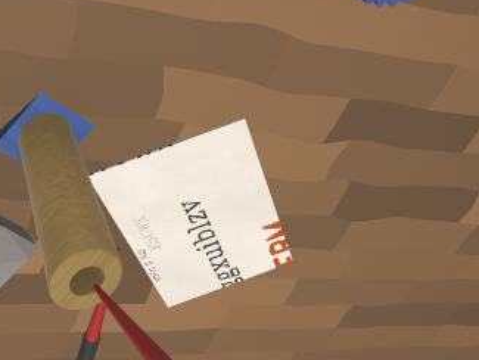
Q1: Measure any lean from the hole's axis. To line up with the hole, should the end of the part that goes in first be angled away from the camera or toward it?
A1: toward
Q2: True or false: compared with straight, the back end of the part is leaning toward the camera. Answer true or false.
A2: true
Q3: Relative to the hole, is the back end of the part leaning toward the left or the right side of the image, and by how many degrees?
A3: Toward the right side, 14 degrees
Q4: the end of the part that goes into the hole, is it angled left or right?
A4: left
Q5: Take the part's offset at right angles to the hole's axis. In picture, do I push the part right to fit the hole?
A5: No
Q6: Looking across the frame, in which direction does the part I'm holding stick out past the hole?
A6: To the right.
